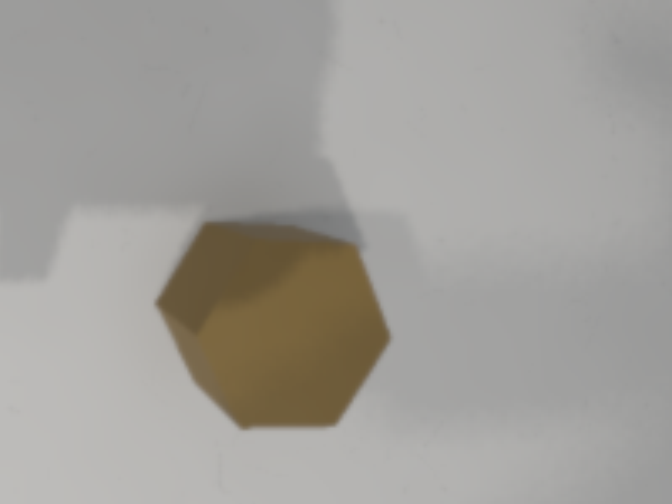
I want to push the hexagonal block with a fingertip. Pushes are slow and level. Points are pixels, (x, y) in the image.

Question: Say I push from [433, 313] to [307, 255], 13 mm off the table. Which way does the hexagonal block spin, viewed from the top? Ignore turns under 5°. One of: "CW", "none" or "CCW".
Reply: CCW
